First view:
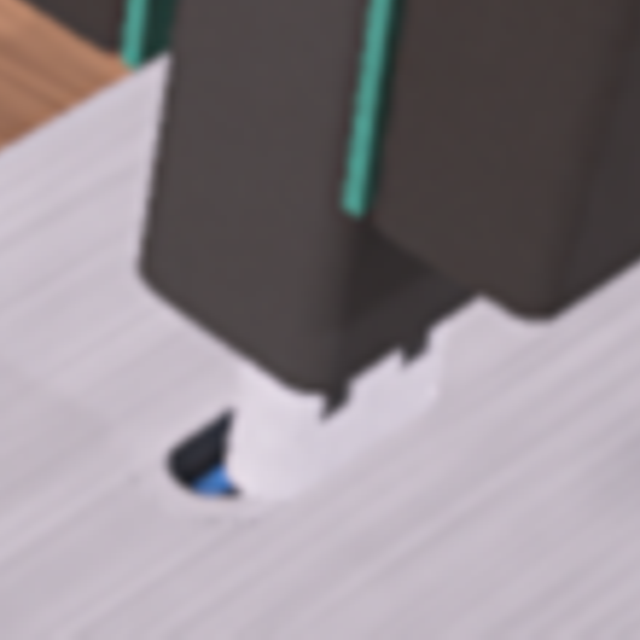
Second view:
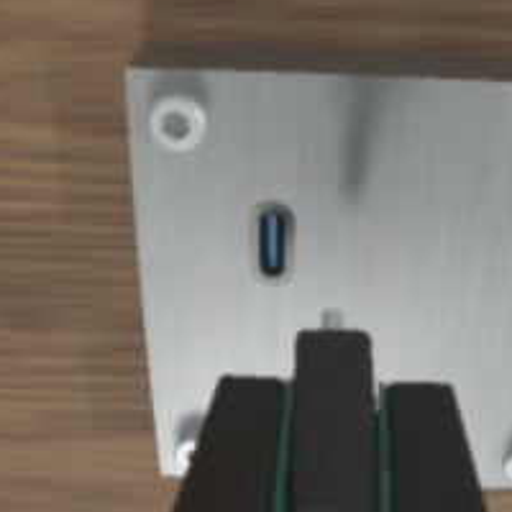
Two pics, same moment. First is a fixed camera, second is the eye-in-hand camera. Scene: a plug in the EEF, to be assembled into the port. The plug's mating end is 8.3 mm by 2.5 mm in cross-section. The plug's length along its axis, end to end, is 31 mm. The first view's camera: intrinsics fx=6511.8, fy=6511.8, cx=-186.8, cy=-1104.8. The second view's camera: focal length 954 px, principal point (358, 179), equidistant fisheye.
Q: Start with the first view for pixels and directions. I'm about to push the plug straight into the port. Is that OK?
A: Not yet. Shift the plug 1.8 mm to the left and 9.6 mm away from the viewer. Then slide it straight in.
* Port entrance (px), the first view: (272, 428)
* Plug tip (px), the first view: (330, 436)
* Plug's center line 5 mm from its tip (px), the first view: (352, 307)
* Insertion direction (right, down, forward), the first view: [-0.07, 0.89, 0.45]
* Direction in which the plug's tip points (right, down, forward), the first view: [-0.10, 0.88, 0.47]
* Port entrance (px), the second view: (272, 244)
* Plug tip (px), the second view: (331, 338)
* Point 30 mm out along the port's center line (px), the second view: (244, 424)
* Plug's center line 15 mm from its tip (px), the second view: (332, 430)
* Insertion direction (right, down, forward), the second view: [0.00, -0.46, 0.89]
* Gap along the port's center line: 7.9 mm
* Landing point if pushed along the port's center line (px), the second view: (333, 296)
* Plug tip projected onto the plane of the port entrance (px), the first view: (302, 639)
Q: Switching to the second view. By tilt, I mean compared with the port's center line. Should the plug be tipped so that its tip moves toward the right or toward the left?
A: Its tip should move toward the right.
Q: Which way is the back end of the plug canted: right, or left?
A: It's canted right.
